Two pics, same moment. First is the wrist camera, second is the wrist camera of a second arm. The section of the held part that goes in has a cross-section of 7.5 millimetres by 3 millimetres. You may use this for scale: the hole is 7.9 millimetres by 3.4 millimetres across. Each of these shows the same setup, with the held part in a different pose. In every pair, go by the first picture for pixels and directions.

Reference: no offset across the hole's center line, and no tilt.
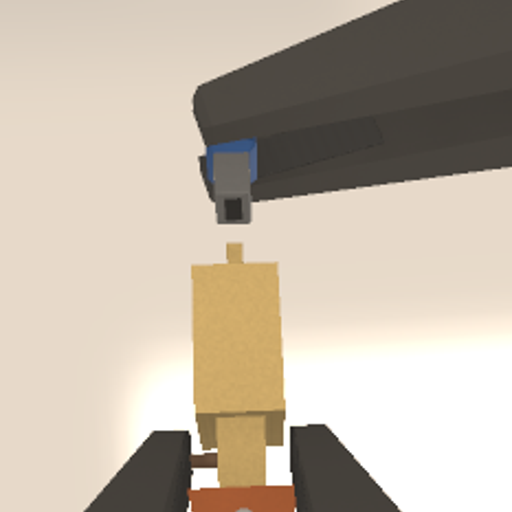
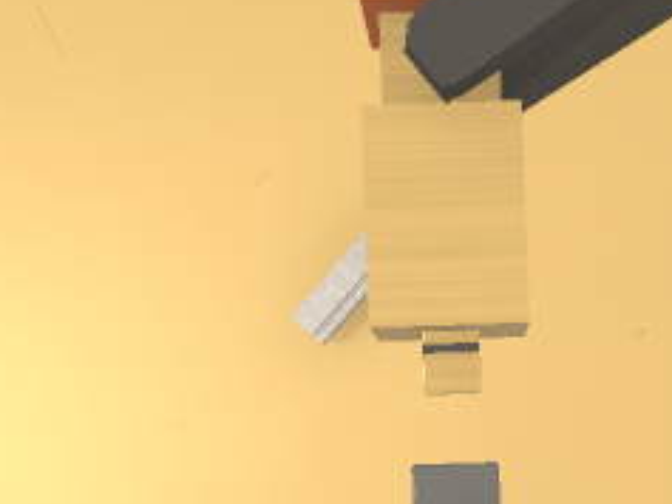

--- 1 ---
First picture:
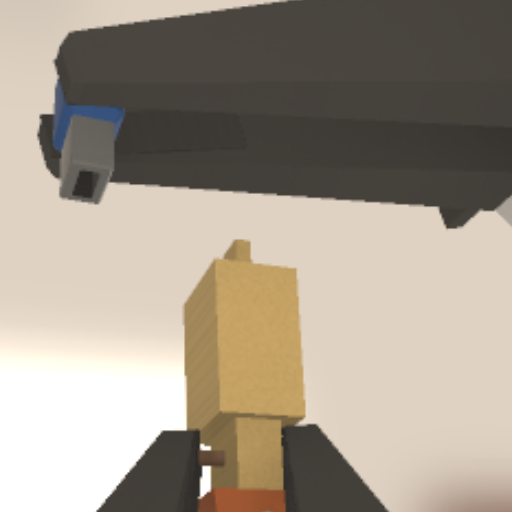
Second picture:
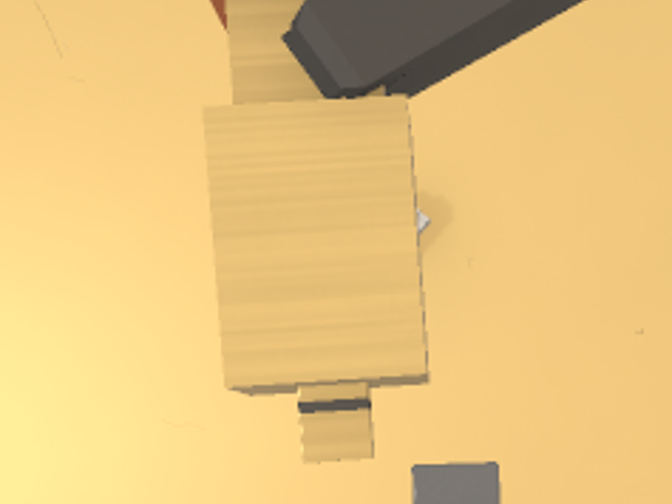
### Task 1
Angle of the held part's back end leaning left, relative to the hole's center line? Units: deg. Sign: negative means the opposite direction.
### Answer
-0.4

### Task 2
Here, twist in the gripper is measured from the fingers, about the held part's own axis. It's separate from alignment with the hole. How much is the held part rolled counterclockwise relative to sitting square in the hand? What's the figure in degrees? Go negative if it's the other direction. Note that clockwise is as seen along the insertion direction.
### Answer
-20.2

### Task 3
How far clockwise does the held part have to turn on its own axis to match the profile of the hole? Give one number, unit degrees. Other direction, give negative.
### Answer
0.9

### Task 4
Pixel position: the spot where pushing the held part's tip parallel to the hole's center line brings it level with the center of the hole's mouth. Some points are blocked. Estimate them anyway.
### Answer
[236, 247]

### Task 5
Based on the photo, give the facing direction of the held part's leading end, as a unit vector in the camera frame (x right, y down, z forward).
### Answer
[-0.05, -0.95, 0.31]

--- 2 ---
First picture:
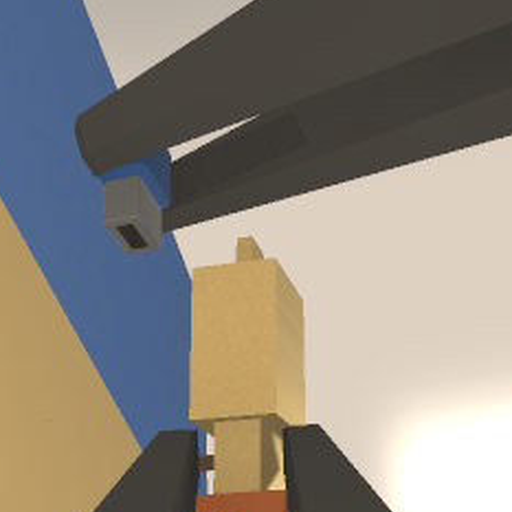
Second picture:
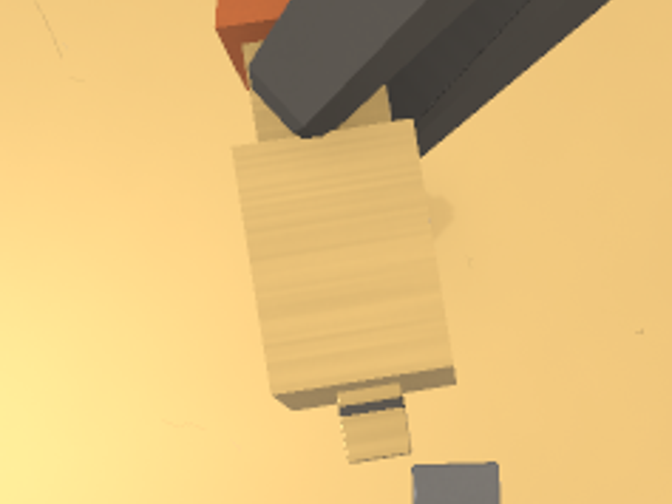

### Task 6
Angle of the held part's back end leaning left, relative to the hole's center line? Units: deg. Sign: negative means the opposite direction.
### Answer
0.5

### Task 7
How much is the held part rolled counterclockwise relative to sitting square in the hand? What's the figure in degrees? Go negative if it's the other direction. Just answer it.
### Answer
16.3

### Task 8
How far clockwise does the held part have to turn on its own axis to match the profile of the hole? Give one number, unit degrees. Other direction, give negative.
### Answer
0.0

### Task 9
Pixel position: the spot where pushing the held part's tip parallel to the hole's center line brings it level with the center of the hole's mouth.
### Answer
[250, 242]

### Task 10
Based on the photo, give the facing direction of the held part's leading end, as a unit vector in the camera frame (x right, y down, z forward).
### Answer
[-0.01, -0.96, 0.28]

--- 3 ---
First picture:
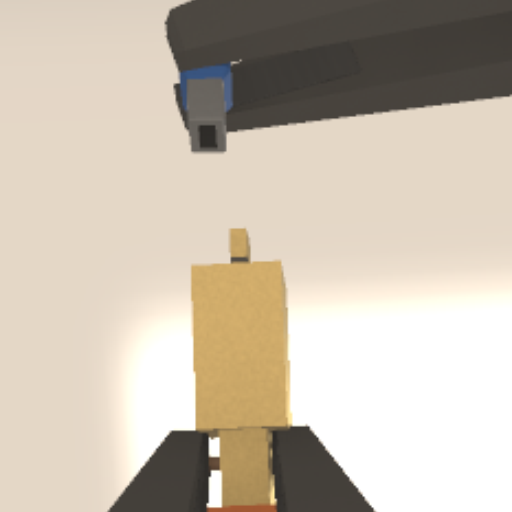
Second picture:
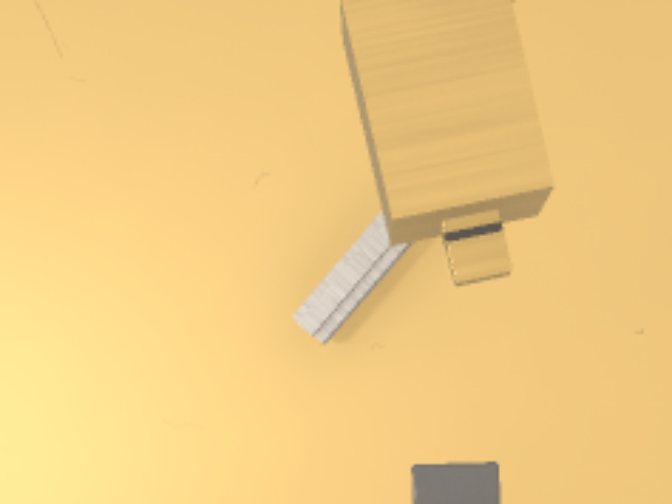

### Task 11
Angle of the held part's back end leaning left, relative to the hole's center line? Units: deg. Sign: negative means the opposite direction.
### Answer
-0.1

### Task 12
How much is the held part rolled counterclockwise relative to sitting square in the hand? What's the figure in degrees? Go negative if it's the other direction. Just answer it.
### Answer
4.6

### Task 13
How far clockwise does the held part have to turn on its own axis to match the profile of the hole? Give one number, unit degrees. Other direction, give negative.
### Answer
4.8

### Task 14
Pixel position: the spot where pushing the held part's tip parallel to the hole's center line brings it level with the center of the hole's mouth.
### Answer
[235, 122]

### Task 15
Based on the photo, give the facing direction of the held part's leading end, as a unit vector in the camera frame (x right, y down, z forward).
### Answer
[-0.04, -0.99, 0.11]

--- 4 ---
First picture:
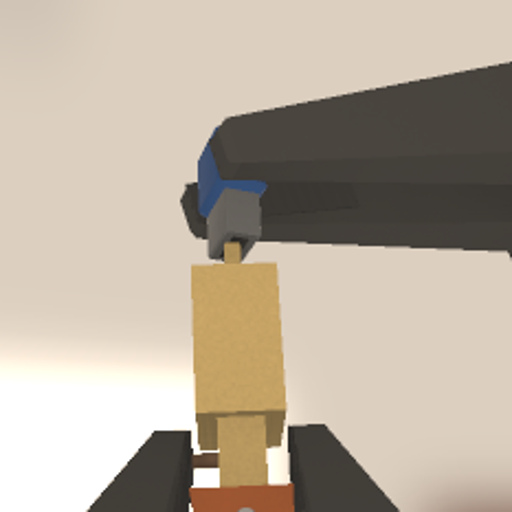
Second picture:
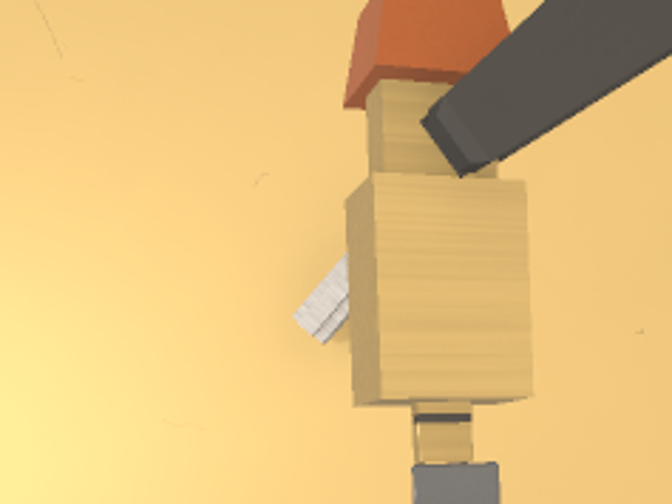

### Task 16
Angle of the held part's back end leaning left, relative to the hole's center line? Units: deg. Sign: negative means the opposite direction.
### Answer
-0.2

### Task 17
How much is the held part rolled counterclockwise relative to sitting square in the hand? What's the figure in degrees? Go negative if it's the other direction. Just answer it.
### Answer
-2.1

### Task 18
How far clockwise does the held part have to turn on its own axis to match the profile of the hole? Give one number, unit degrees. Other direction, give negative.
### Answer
19.1

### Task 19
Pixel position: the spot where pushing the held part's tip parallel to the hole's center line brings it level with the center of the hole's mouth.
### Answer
[231, 252]

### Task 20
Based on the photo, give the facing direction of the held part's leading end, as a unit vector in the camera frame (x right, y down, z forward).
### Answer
[-0.06, -0.93, 0.35]

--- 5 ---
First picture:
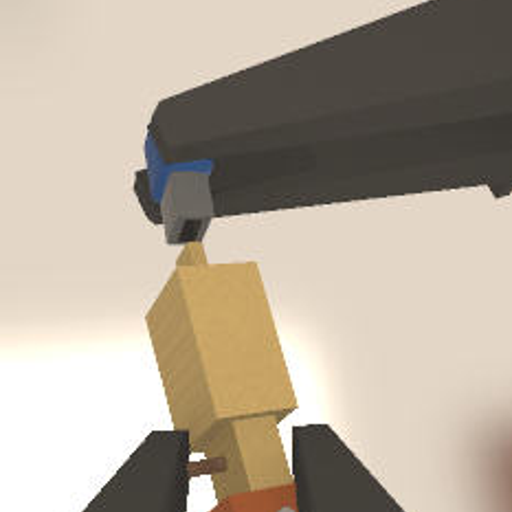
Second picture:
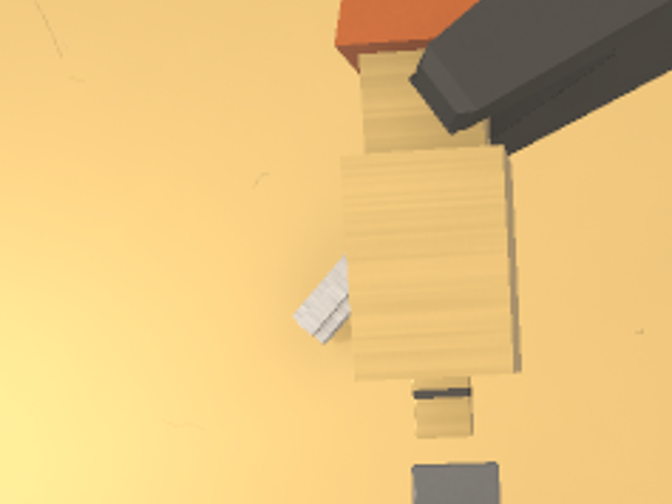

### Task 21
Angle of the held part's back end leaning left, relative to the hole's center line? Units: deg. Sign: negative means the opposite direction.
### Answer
-5.4

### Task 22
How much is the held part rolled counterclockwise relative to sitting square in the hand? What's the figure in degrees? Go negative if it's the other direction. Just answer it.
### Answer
-22.7

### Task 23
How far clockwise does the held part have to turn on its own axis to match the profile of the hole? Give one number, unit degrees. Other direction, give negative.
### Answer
-6.2

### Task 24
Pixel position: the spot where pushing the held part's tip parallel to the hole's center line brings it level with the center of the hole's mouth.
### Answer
[185, 234]

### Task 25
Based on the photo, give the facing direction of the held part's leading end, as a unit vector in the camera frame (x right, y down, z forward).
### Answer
[-0.27, -0.93, 0.26]
